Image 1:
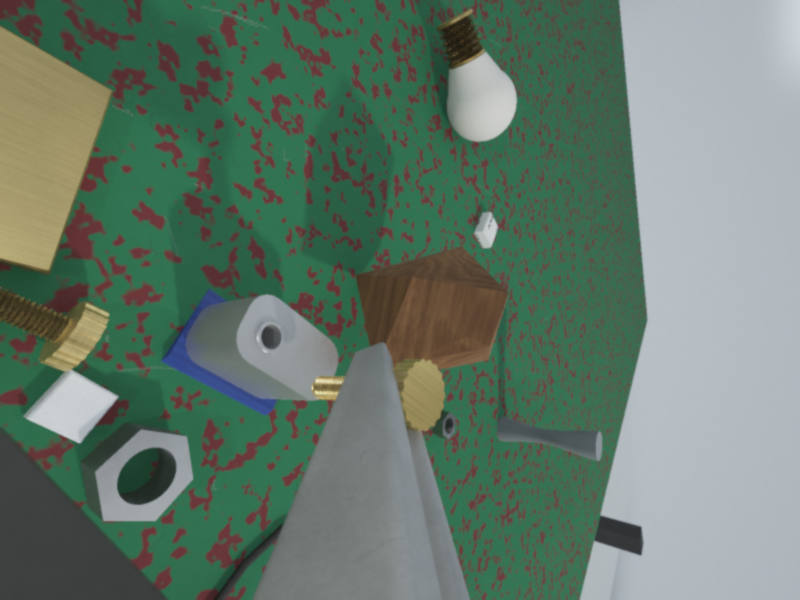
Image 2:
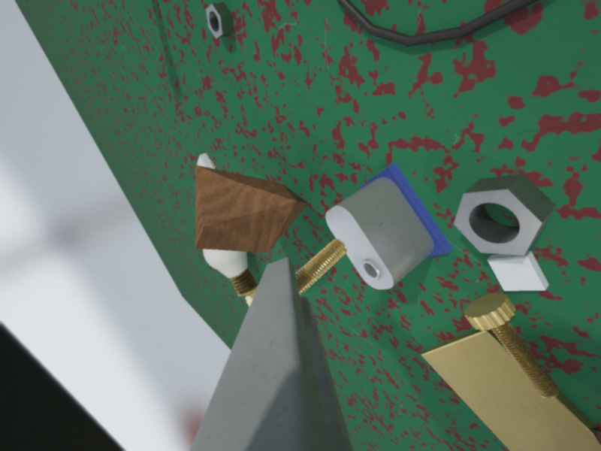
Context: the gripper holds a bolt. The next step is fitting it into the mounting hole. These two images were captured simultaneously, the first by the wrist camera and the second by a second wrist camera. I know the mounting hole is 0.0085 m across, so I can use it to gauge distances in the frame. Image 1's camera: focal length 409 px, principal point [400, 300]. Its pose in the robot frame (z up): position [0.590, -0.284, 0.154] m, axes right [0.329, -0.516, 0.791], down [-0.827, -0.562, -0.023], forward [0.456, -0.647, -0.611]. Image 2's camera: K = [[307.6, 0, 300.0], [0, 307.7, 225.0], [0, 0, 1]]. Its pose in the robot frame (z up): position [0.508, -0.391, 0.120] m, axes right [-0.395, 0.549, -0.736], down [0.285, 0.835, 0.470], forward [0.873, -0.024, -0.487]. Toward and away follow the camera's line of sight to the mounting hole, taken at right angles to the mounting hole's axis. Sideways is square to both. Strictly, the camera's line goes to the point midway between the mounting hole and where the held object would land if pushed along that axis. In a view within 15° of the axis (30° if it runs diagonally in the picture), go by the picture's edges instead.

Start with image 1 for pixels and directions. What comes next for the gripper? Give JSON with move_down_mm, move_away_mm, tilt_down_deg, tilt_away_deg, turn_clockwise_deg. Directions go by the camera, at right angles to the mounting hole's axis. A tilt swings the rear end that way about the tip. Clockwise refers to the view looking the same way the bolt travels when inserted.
{"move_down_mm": -17.6, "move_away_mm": -11.9, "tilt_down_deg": -1, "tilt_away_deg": 6, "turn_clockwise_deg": 0}
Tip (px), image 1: [320, 387]
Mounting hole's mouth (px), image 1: [271, 336]
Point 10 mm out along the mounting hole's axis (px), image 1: [291, 335]
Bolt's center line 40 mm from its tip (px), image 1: [410, 393]
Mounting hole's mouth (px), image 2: [370, 270]
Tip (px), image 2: [340, 245]
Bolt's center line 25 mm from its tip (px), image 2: [300, 281]
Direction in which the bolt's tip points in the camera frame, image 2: [0.70, -0.55, 0.46]
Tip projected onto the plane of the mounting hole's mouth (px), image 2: [358, 232]
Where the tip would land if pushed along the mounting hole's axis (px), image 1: [298, 386]
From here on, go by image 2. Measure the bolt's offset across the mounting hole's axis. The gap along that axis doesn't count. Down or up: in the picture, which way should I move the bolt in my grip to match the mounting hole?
down
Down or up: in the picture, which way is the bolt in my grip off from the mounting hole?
up
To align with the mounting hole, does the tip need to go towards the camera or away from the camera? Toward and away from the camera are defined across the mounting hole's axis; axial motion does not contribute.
Away
